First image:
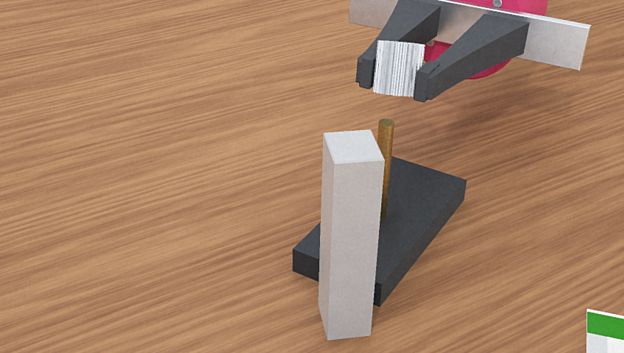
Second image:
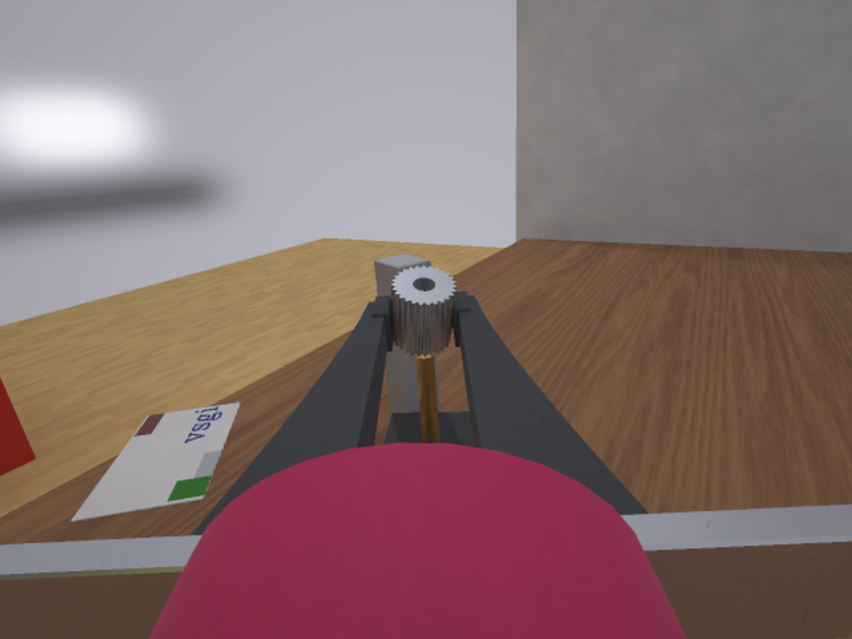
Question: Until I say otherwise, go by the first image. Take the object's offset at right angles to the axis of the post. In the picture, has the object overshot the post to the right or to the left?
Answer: It has overshot to the right.
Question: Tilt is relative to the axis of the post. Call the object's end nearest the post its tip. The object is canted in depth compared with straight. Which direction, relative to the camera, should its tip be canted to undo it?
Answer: Away from the camera
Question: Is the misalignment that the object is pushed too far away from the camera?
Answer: Yes
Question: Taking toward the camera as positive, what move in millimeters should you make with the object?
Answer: 8 mm
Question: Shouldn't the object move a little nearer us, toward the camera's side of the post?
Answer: Yes
